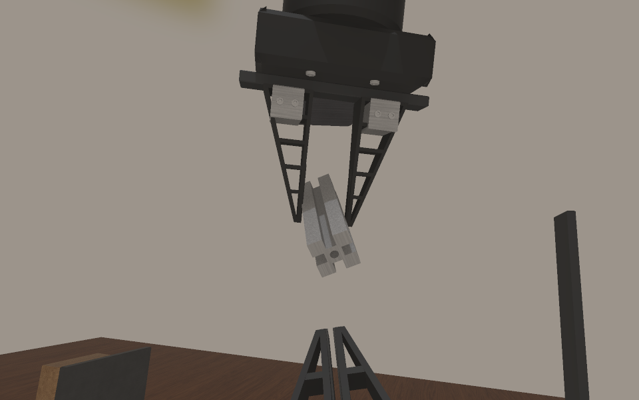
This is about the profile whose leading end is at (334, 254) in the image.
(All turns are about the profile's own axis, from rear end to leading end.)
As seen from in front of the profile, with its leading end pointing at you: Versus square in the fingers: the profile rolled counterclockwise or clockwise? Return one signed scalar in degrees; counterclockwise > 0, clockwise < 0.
29.2

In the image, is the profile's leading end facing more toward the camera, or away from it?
toward

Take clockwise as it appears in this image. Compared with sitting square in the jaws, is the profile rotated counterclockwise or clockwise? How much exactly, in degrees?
counterclockwise, 29.2°

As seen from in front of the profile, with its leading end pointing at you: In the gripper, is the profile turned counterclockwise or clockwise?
counterclockwise
